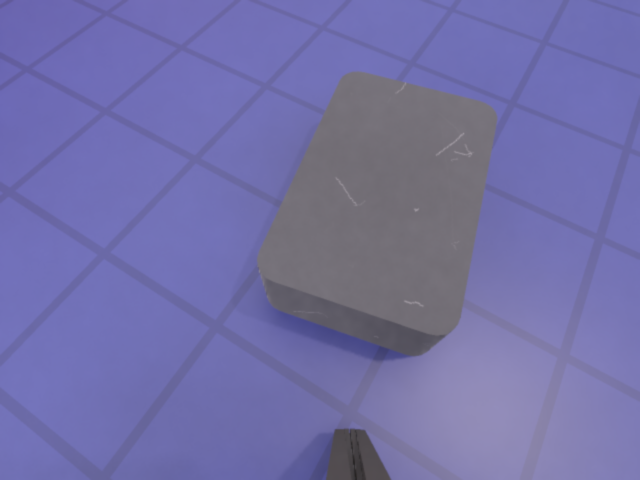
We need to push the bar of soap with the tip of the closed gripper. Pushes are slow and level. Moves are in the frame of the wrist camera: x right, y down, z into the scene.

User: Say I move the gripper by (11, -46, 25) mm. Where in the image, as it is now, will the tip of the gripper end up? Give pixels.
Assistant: (375, 262)

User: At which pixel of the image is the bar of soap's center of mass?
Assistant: (383, 201)

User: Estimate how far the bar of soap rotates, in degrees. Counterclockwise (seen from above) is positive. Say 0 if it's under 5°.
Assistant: 0
